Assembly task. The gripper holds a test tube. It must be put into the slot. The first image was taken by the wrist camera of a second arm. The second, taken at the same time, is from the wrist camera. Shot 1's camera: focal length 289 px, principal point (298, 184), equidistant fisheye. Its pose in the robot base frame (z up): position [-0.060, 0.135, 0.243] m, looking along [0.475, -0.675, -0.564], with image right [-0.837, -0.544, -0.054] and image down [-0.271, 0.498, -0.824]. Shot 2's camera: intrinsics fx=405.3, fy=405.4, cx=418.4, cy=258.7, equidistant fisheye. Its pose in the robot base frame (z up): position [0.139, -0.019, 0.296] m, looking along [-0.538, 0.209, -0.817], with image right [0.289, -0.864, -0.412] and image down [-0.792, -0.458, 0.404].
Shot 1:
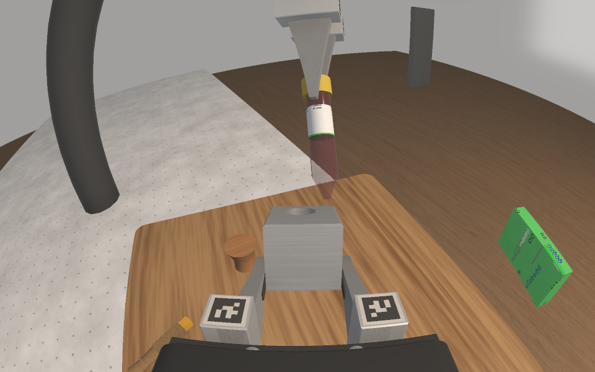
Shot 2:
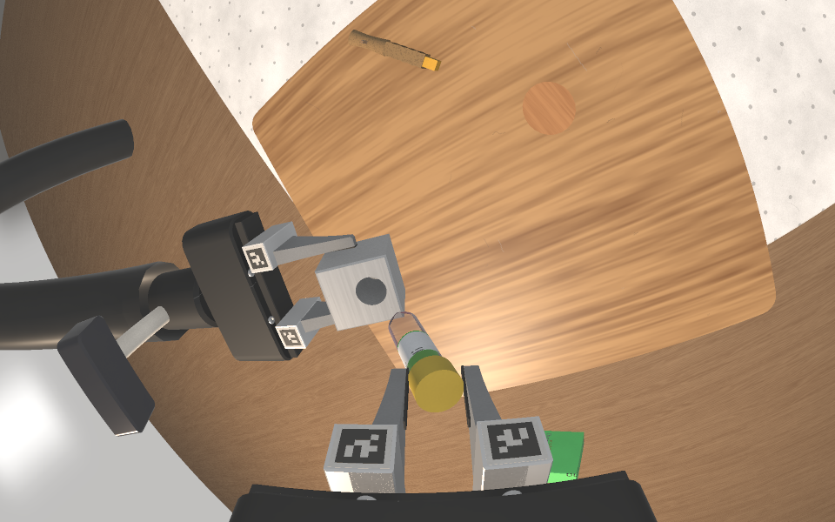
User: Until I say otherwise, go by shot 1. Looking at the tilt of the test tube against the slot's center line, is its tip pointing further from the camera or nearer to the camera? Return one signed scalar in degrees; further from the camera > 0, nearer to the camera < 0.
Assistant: -15

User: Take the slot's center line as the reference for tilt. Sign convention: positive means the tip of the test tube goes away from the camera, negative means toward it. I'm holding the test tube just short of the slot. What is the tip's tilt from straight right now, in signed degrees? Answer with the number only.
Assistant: -15

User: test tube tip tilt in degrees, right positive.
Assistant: 4

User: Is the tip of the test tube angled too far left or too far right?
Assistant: Too far right

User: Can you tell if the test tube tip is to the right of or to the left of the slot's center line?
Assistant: right

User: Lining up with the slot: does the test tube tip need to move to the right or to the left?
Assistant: left

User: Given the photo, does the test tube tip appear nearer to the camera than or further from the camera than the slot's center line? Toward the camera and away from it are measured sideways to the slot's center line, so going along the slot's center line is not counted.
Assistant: further

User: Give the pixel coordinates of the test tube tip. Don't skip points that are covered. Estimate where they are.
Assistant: (326, 199)

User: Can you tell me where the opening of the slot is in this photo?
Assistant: (300, 211)

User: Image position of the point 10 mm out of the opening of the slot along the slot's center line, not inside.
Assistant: (300, 192)

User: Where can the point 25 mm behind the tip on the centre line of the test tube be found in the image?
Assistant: (323, 155)

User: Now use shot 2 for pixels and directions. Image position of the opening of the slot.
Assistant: (371, 291)

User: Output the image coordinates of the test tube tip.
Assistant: (398, 315)

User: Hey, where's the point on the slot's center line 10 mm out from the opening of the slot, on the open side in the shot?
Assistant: (369, 300)

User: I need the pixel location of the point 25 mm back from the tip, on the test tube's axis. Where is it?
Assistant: (409, 335)

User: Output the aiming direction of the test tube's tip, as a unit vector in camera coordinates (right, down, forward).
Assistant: [-0.25, -0.25, 0.94]

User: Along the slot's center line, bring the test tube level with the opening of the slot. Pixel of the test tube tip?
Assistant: (398, 311)

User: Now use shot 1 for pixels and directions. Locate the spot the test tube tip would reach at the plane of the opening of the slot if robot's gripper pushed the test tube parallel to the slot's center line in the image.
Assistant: (326, 206)

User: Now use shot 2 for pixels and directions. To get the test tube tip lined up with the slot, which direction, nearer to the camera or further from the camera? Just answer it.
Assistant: nearer

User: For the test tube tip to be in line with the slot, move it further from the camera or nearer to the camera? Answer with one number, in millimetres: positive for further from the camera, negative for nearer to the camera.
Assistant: -9.7
